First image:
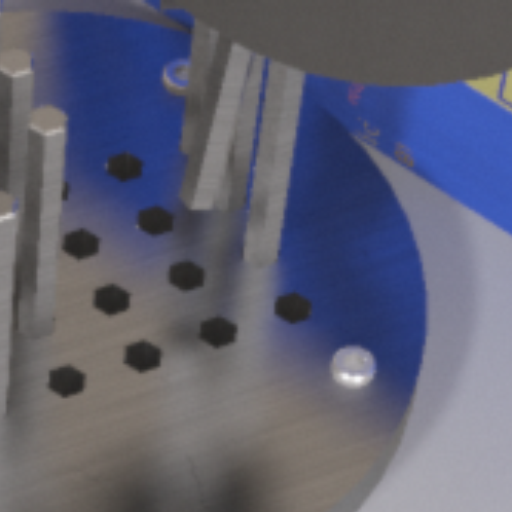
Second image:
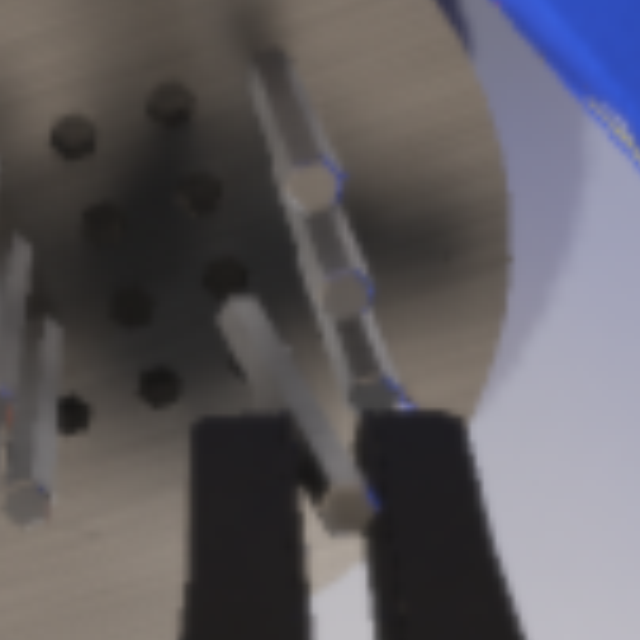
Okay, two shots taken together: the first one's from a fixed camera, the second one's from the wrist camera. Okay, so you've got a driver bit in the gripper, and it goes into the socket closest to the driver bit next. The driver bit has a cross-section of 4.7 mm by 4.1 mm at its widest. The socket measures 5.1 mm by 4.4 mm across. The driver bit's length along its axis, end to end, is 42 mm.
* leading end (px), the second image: [241, 317]
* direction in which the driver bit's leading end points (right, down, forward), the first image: [-0.11, 0.56, 0.82]
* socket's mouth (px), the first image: [186, 275]
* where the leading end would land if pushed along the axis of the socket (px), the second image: [231, 269]
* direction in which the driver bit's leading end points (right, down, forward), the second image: [-0.11, -0.41, 0.91]
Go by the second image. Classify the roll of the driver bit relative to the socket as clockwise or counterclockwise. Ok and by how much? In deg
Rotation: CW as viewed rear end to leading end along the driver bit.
17° clockwise
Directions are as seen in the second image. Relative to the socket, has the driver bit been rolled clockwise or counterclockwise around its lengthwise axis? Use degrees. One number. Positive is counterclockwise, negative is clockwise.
-17
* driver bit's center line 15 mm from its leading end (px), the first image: [220, 109]
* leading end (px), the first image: [198, 198]
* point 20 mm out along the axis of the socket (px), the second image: [240, 355]
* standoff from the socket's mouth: 13.1 mm
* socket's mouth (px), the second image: [225, 278]
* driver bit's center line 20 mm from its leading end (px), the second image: [284, 395]
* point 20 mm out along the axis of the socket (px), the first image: [199, 167]
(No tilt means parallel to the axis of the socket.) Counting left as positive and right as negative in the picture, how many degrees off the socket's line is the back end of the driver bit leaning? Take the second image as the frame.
-6°
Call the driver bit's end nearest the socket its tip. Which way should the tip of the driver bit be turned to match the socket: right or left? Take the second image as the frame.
Right
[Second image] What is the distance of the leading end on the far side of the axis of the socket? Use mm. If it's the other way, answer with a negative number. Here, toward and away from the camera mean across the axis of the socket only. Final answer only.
-0.9
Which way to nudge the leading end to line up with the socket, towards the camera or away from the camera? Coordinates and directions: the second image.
away
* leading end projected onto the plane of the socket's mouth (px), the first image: [190, 269]
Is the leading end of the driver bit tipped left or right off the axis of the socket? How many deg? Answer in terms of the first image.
5° left
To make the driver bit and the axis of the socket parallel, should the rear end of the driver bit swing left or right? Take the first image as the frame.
left
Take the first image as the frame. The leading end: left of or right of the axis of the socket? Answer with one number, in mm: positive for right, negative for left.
0.3
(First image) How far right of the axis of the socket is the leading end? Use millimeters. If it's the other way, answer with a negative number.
0.3
